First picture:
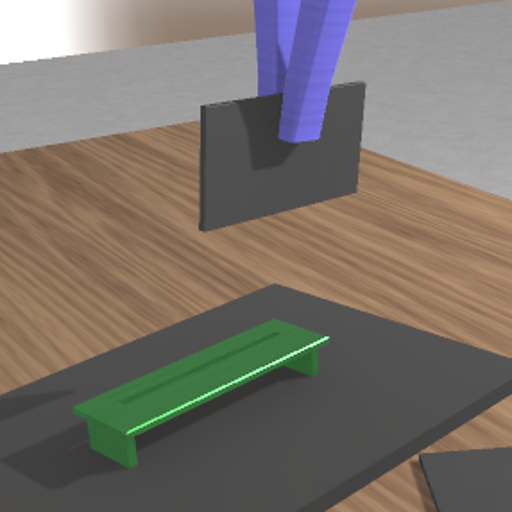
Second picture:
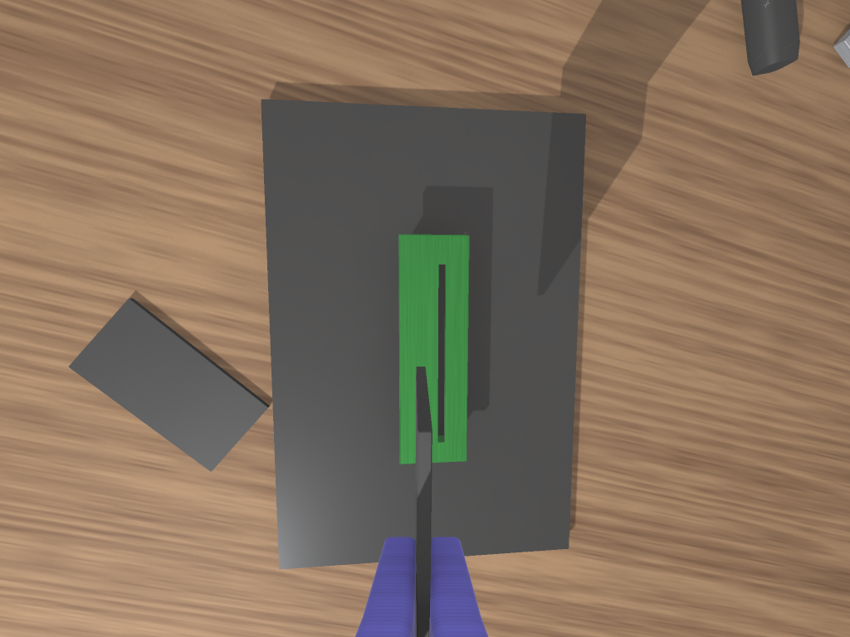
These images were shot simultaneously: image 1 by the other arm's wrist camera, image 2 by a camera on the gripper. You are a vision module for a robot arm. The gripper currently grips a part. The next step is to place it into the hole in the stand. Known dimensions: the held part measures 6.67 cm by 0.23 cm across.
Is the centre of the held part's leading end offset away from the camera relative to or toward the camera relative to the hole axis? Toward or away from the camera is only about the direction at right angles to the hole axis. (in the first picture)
away
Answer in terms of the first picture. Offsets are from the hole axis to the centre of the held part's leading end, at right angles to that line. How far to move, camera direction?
9 mm toward the camera.
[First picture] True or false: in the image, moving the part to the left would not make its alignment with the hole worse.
True
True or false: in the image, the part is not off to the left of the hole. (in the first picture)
True
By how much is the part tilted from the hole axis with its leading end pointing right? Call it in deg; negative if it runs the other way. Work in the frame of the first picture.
-5
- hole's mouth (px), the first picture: (204, 365)
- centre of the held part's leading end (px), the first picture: (283, 210)
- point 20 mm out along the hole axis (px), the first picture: (199, 307)
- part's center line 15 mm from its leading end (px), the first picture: (285, 162)
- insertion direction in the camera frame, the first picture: [0.03, 0.87, 0.48]
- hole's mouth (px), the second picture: (441, 355)
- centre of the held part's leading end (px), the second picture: (419, 492)
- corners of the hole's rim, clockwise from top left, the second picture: (438, 264), (445, 264), (444, 441), (437, 441)
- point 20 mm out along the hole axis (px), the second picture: (450, 367)
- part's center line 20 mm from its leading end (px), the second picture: (421, 550)
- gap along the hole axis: 47 mm
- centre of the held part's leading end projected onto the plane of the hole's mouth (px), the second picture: (408, 424)
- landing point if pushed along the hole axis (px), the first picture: (289, 349)
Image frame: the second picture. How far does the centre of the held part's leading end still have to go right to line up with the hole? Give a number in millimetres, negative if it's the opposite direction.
+20
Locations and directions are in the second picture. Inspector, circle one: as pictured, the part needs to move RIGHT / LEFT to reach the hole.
Right
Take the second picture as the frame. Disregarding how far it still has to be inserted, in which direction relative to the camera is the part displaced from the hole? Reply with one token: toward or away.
away
